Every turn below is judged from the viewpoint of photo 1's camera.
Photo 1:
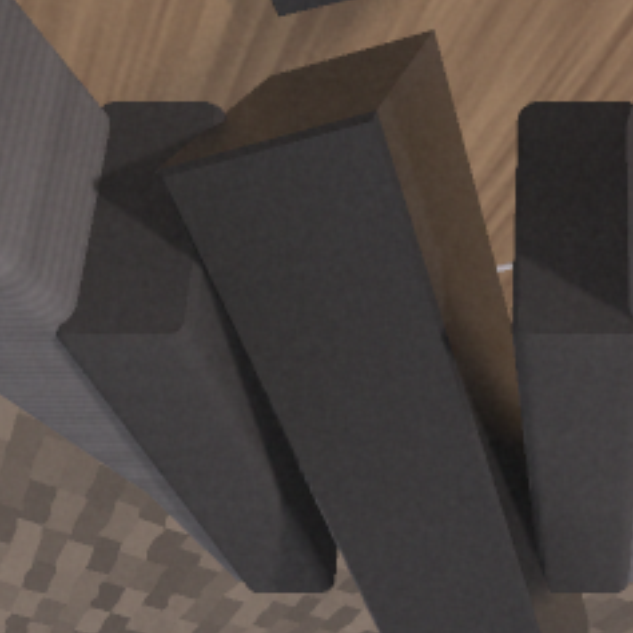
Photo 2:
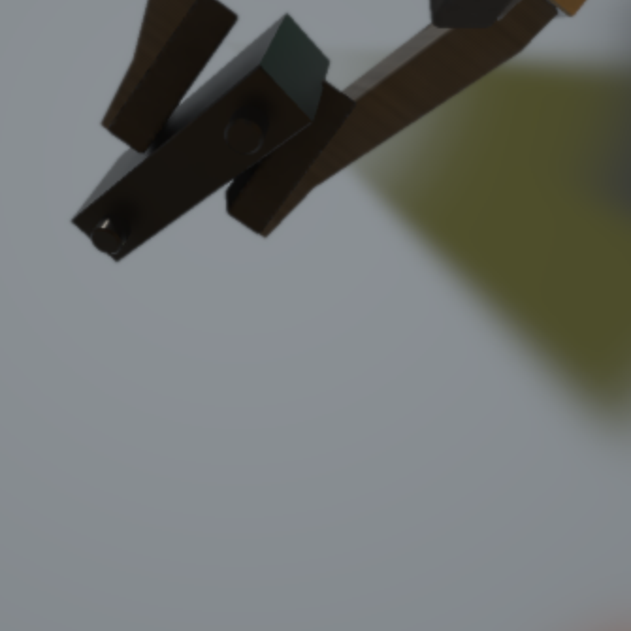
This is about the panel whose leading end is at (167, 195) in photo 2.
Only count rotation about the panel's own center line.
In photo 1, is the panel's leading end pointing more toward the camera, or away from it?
away
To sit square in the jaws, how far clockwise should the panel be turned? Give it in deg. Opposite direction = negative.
12
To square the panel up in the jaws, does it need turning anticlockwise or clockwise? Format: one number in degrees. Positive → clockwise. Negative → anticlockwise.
12
